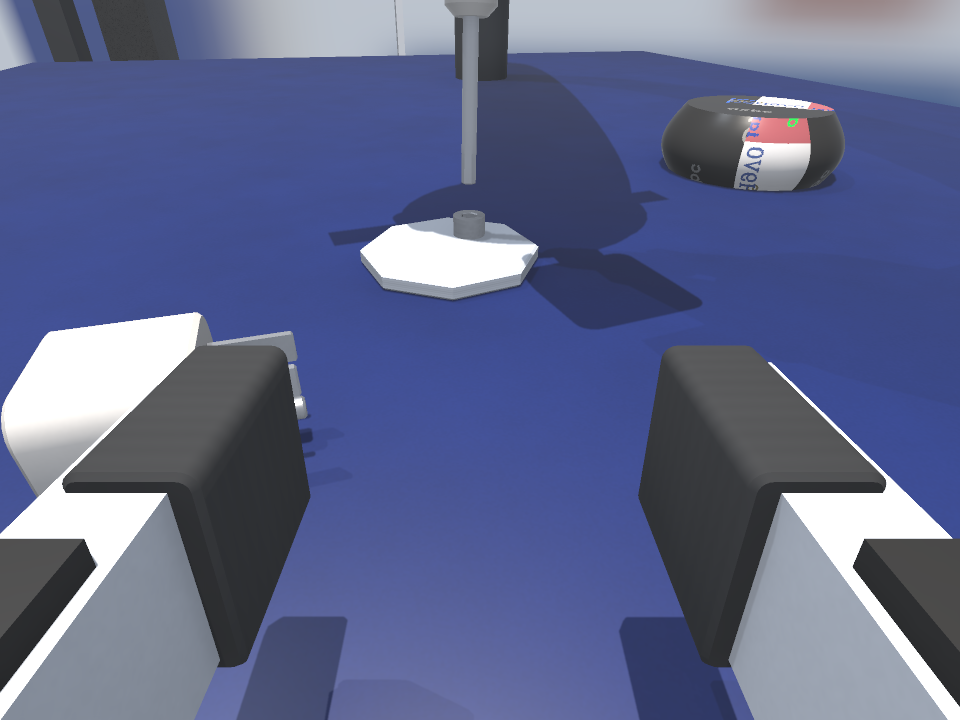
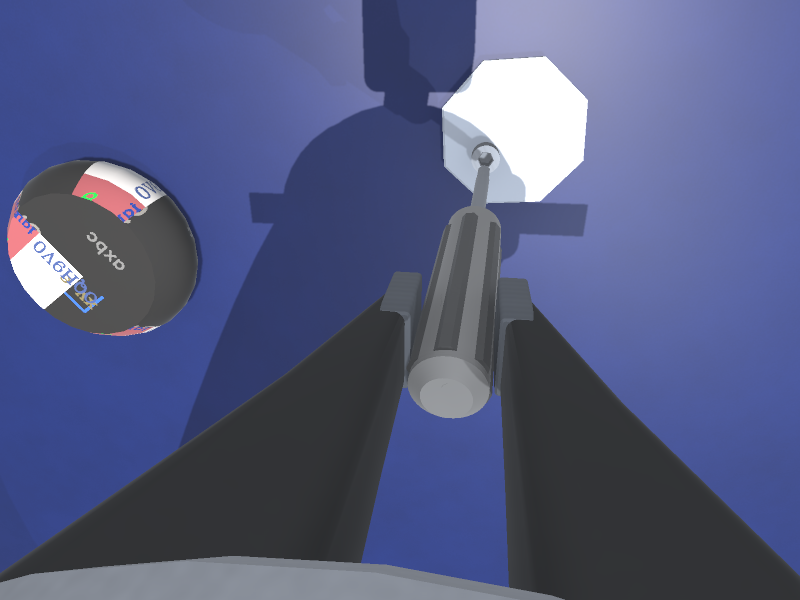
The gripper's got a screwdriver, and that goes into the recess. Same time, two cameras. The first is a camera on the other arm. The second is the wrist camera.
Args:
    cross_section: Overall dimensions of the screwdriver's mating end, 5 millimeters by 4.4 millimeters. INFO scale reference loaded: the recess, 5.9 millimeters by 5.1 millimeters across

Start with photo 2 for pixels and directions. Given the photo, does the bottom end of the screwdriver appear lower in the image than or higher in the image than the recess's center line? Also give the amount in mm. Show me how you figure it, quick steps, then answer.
Tip at (484, 170), recess at (485, 159)
Gap along the axis ≈ 10.6 mm
Pushed straight in, it lands at (483, 164)
Its miss has a component of 4.9 px toward the bottom of the picture
Scale that way ≈ 2.47 px/mm
Offset = 4.9 / 2.47 = 2.0 mm
So: Lower, 2.0 mm
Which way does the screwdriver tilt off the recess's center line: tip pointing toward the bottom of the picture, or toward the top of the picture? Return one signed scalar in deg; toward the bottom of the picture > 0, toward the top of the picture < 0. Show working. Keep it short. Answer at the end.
Tip at (484, 170)
50 mm back along its center line: (474, 226)
If it were straight, that would be at (486, 210)
The difference has a component of 16.8 px toward the bottom of the picture
At about 3.07 px/mm, that's 16.8 / 3.07 = 5.5 mm
Its rear end leans asin(5.5 / 50) = 6° that way, so its tip points toward the top of the picture
So: -6
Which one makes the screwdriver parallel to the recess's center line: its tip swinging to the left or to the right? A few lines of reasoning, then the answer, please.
Tip at (484, 170)
50 mm back along its center line: (474, 226)
If it were straight, that would be at (486, 210)
The difference has a component of 10.2 px to the left
At about 3.23 px/mm, that's 10.2 / 3.23 = 3.2 mm
Its rear end leans asin(3.2 / 50) = 4° that way, so its tip points to the right
So: Left
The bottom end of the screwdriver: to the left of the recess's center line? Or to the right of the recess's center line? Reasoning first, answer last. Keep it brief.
Tip at (484, 170), recess at (485, 159)
Gap along the axis ≈ 10.6 mm
Pushed straight in, it lands at (483, 164)
Its miss has a component of 1.6 px to the left
Scale that way ≈ 2.48 px/mm
Offset = 1.6 / 2.48 = 0.6 mm
So: Left
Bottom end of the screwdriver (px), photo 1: (468, 183)
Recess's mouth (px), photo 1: (469, 215)
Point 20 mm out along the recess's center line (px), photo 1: (468, 157)
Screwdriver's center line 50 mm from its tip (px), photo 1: (470, 16)
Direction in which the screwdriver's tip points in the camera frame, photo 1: [-0.02, 0.90, 0.44]
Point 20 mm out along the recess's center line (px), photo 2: (486, 171)
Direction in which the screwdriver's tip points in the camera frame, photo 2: [0.18, -0.54, 0.82]
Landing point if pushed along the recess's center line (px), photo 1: (468, 213)
